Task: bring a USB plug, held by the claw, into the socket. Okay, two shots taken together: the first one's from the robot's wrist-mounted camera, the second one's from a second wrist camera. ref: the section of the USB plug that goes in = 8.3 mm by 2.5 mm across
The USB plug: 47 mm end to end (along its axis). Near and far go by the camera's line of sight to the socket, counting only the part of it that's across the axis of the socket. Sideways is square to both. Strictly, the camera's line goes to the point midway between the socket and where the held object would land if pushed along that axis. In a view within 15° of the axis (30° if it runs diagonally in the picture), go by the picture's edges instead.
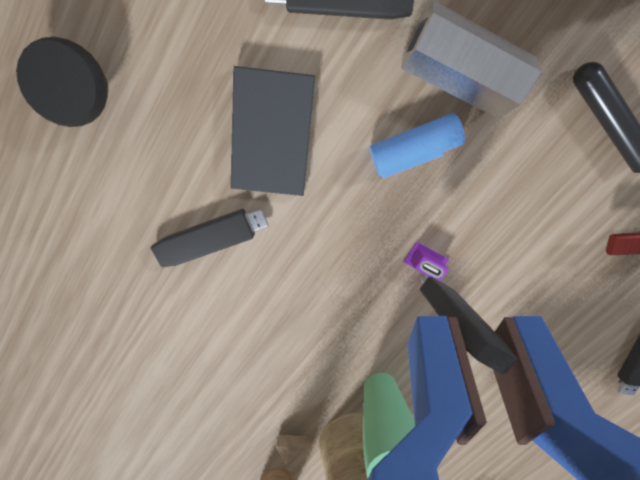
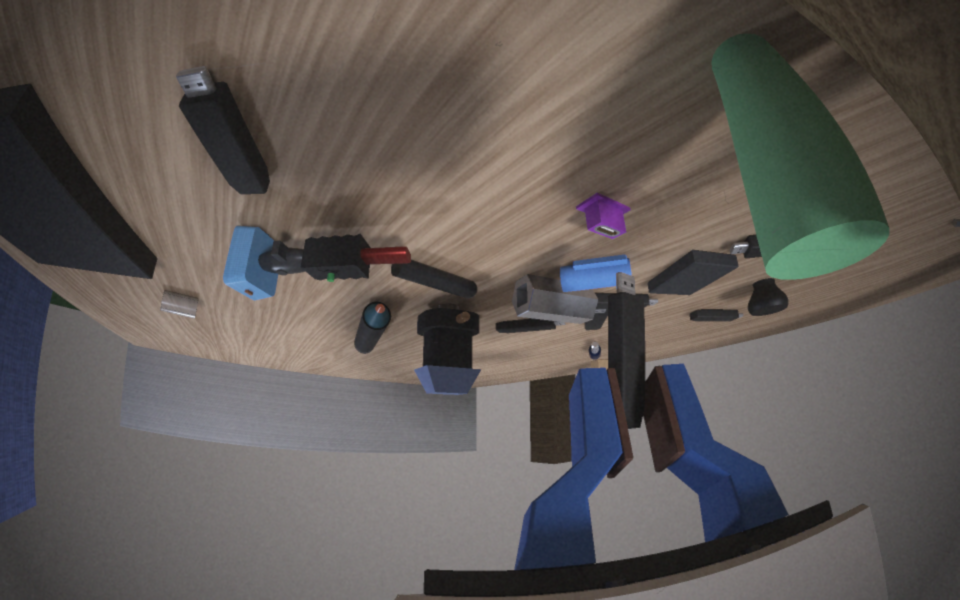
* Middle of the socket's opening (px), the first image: [431, 269]
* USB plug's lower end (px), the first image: [430, 281]
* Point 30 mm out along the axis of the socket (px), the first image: [457, 309]
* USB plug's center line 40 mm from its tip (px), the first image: [482, 343]
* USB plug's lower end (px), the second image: [625, 275]
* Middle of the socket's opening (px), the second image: [607, 231]
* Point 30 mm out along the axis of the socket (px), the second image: [618, 322]
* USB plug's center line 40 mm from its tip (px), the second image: [626, 404]
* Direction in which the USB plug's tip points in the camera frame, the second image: [0.06, -0.97, 0.24]
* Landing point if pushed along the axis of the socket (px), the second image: [619, 234]
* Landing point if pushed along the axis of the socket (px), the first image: [420, 265]
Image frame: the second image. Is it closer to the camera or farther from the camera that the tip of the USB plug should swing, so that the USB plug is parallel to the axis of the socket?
Farther
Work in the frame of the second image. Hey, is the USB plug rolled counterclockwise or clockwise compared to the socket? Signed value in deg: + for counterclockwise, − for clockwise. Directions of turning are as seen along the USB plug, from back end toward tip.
-3
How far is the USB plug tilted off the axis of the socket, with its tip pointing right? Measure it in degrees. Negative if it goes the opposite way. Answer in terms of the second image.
5
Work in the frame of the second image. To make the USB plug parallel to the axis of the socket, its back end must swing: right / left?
Right
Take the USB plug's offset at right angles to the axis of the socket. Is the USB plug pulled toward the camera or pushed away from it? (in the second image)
pushed
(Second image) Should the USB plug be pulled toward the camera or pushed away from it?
pulled
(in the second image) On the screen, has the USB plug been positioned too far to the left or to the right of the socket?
It has been positioned too far to the right.
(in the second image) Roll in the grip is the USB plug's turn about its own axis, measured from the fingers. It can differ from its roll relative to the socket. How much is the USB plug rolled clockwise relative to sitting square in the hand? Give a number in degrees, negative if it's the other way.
31
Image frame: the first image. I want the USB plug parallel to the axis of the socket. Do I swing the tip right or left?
Right
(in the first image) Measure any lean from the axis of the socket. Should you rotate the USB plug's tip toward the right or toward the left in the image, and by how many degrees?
Toward the right, 3°
